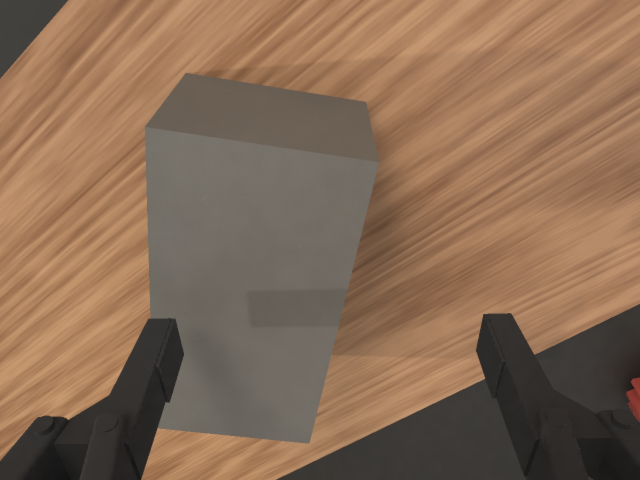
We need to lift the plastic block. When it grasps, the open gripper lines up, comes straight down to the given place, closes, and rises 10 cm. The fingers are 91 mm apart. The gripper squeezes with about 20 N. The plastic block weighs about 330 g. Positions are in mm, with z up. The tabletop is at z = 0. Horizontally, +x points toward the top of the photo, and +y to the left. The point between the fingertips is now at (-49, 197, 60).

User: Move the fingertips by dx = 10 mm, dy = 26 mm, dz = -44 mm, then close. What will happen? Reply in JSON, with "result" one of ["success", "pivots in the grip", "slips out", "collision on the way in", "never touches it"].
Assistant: {"result": "success"}

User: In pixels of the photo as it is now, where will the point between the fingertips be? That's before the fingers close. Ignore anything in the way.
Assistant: (257, 227)

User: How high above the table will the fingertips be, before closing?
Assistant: 16 mm
